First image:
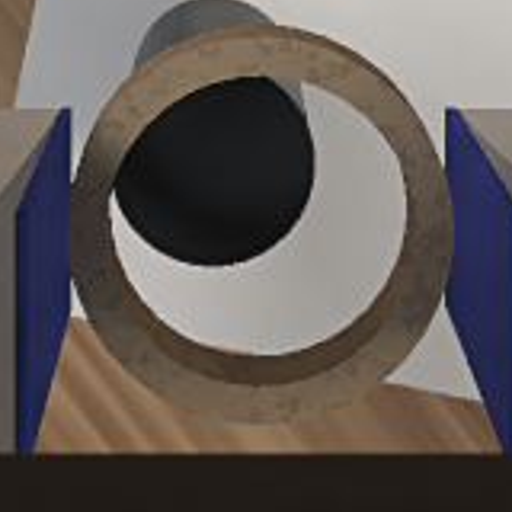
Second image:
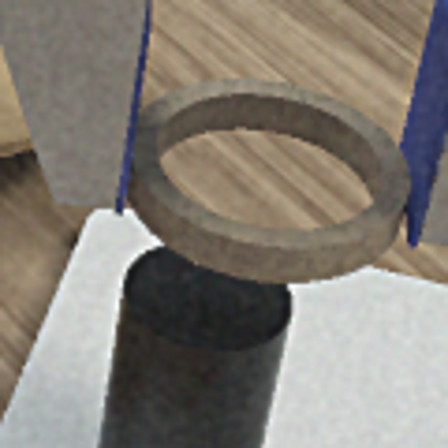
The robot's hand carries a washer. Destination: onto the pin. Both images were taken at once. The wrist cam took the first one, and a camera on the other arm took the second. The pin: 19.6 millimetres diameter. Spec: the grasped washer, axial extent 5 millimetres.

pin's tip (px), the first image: (212, 163)
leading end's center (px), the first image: (258, 207)
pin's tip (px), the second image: (208, 294)
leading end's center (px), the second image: (262, 195)
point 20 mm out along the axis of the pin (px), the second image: (235, 152)
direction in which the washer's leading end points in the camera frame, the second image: [-0.12, 0.79, 0.61]
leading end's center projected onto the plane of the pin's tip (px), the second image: (243, 292)
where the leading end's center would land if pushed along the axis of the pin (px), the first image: (254, 153)
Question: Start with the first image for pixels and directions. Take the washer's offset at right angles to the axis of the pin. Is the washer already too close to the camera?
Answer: Yes
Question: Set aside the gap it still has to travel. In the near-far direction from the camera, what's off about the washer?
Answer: It's too near the camera.
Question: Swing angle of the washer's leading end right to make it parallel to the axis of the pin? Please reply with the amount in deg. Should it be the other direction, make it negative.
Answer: 0
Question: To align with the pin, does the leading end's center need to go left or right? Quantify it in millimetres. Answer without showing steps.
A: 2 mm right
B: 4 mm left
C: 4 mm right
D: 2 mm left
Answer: B
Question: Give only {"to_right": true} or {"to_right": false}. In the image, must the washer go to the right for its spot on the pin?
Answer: {"to_right": false}
